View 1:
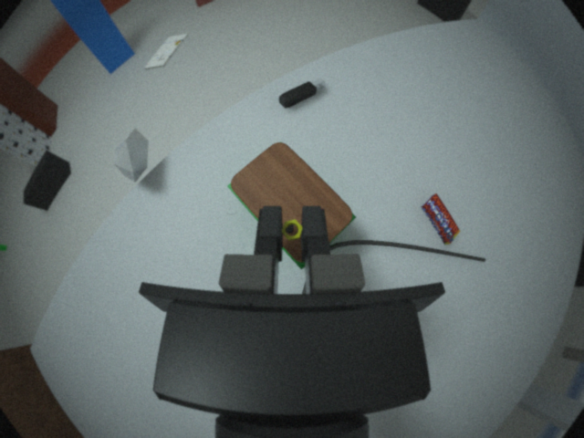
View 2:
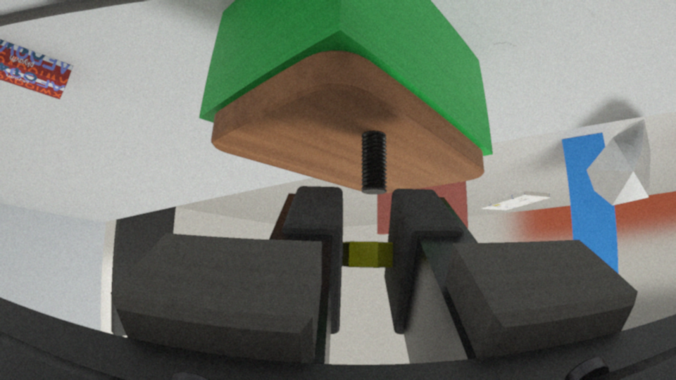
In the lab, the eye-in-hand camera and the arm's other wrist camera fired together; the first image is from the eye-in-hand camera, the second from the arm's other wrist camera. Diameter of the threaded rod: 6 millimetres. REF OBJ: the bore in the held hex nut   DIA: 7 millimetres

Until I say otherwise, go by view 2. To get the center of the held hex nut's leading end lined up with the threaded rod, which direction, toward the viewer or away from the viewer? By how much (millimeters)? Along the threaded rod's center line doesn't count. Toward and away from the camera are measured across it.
away, 4.2 mm
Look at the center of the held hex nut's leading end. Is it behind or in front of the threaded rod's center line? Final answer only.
in front
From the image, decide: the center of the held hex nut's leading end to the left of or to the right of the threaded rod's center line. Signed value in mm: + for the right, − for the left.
-1.4
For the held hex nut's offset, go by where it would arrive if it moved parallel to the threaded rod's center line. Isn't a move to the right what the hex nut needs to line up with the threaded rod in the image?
Yes
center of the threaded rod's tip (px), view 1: (288, 226)
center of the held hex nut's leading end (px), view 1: (291, 231)
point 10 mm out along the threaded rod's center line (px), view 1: (288, 223)
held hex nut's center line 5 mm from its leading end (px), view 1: (292, 229)
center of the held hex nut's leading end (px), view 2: (367, 242)
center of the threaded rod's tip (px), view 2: (374, 192)
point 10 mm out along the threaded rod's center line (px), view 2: (373, 236)
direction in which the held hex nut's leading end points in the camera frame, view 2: [0.03, -0.98, 0.19]
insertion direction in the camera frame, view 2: [0.03, -0.97, 0.22]
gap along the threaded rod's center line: 11.6 mm
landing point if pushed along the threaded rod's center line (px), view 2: (367, 187)
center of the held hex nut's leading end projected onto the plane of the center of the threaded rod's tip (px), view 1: (291, 233)
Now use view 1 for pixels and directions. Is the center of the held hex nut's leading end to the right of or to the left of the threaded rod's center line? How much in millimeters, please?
right, 1.8 mm
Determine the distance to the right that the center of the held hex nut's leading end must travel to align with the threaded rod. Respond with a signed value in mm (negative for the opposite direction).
-1.8
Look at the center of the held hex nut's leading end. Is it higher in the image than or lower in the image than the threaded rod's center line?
lower
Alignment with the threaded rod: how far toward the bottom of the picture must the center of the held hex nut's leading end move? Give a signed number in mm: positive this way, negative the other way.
-4.1
